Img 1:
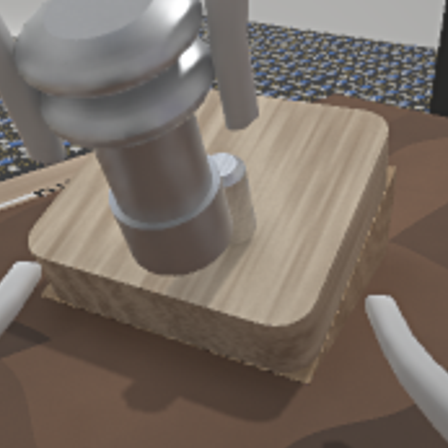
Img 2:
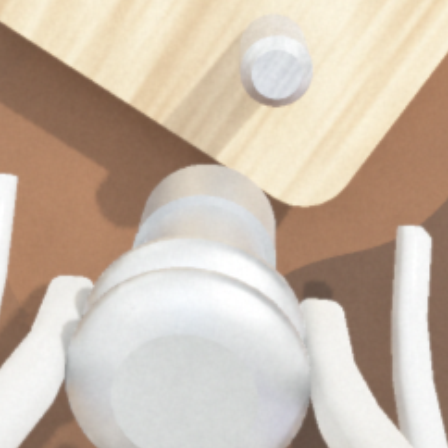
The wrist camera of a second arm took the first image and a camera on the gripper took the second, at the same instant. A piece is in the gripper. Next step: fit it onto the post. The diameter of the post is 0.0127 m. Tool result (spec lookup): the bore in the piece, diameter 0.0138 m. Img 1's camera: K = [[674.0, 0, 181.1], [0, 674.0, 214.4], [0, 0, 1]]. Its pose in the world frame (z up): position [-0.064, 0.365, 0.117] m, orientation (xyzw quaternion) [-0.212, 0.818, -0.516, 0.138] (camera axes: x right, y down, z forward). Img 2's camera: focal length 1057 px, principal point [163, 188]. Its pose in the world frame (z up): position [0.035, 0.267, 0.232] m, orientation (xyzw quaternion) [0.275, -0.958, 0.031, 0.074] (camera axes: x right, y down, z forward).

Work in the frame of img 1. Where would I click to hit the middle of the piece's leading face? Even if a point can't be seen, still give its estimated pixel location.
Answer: [181, 233]

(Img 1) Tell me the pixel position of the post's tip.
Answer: [219, 164]

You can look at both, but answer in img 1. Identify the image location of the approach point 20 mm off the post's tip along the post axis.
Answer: [205, 102]

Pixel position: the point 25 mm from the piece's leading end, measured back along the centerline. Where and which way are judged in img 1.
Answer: [151, 152]

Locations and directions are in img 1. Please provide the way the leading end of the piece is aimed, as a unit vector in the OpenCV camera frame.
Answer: [0.23, 0.65, 0.72]

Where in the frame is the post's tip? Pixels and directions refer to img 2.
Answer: [276, 74]

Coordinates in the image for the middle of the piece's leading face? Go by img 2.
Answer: [208, 226]

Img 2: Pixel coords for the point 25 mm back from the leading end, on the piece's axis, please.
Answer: [199, 287]

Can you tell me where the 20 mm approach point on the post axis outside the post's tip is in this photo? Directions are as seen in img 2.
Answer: [281, 103]

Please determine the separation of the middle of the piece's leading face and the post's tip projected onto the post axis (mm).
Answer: 6.2

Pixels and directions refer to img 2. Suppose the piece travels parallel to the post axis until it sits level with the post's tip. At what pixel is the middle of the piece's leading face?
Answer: [209, 214]

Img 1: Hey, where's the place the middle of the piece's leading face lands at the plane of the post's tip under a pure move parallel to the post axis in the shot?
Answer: [186, 251]

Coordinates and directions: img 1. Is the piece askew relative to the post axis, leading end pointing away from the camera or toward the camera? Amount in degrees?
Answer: 1° away

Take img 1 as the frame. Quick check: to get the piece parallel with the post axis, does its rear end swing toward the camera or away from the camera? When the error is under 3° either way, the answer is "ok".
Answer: ok

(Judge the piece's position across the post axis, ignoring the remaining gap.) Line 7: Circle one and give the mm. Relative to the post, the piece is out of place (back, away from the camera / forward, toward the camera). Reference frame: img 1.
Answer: Forward, toward the camera, 25.4 mm

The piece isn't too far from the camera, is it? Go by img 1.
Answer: No, it isn't.

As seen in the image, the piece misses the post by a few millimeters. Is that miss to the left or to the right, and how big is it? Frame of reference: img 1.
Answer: To the left, 13.0 mm

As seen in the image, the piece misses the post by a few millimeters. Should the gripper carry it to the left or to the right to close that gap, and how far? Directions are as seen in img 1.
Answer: To the right, 13.0 mm

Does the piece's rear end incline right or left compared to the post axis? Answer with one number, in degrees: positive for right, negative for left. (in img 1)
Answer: -1
